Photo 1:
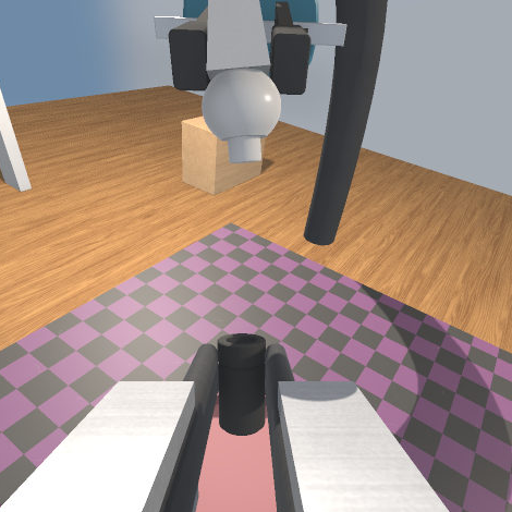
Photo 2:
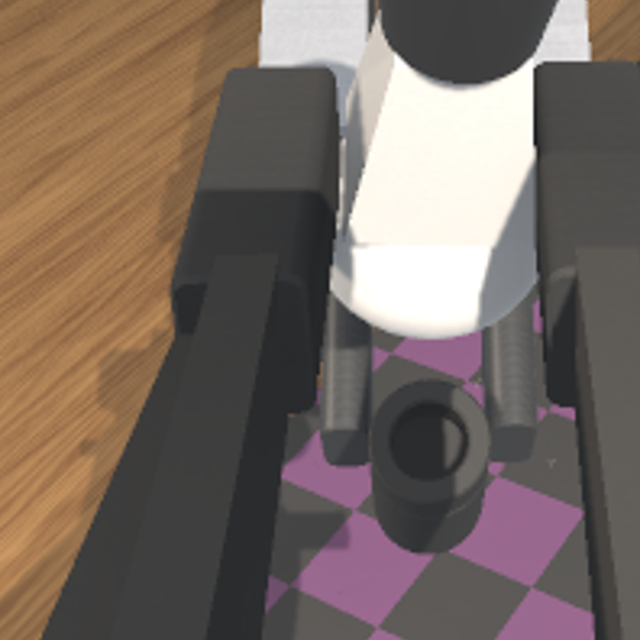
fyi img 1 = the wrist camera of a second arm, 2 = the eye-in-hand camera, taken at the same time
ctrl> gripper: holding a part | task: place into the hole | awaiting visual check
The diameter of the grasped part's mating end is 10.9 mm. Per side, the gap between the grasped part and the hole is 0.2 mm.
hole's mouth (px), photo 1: (241, 339)
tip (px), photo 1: (245, 161)
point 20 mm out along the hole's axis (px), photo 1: (241, 286)
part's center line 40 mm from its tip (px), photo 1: (234, 13)
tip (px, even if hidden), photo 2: (419, 294)
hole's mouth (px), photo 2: (430, 439)
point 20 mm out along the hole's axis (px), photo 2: (431, 398)
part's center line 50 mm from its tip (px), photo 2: (463, 8)
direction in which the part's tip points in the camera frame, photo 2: [-0.12, 0.65, 0.75]
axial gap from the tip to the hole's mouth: 61.8 mm
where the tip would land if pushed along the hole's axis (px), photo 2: (418, 446)
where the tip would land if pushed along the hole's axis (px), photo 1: (246, 338)
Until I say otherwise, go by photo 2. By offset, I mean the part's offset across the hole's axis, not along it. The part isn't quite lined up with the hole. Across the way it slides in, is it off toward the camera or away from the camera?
toward
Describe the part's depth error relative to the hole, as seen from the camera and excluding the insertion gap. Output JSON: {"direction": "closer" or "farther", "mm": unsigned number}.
{"direction": "closer", "mm": 1.0}
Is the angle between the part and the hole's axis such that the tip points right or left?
left
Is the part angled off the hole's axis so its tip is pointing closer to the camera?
yes
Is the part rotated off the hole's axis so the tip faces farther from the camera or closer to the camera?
closer
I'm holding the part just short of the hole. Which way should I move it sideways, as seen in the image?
Right.
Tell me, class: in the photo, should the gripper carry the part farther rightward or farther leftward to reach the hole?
It should carry it farther rightward.
